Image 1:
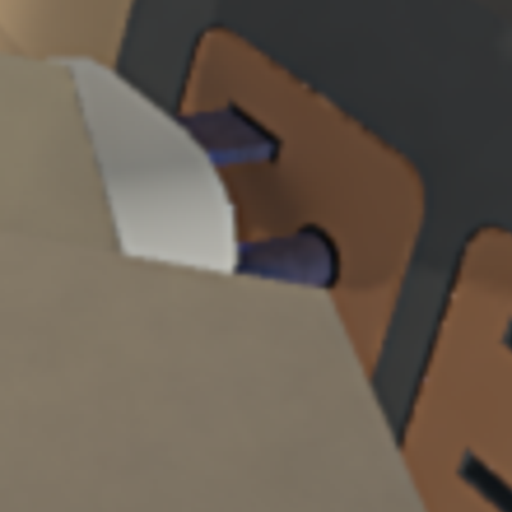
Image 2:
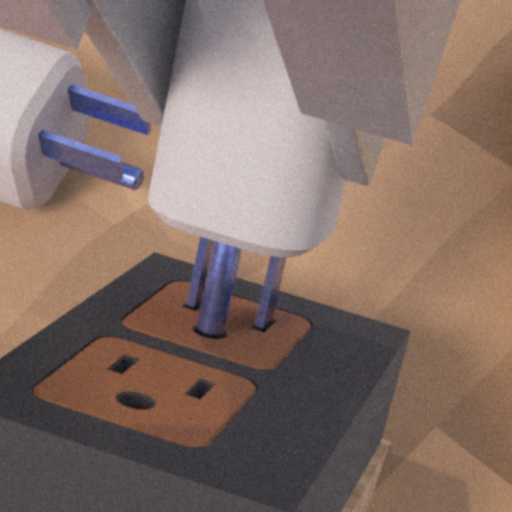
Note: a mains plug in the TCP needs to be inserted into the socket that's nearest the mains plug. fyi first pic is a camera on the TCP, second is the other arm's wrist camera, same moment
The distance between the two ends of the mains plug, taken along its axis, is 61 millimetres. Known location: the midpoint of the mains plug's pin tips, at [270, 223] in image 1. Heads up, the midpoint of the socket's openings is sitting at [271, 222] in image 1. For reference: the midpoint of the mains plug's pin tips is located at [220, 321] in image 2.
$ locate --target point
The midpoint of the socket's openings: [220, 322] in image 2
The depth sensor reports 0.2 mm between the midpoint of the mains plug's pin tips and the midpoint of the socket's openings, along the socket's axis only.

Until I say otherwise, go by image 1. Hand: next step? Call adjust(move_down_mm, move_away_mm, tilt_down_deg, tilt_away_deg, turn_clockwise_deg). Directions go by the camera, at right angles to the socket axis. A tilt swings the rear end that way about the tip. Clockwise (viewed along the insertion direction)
adjust(-0.1, 0.0, 0, 0, 0)
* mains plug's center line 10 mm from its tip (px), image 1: [188, 236]
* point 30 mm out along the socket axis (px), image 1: [11, 262]
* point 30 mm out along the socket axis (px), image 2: [257, 155]
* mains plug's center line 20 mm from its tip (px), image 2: [244, 211]
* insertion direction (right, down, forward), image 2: [-0.23, 0.91, 0.35]
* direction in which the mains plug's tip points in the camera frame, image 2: [-0.23, 0.91, 0.35]
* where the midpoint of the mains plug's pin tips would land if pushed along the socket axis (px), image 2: [220, 322]
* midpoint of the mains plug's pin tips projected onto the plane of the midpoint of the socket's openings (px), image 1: [272, 222]
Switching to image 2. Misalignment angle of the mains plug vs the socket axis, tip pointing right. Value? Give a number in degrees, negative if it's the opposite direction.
0
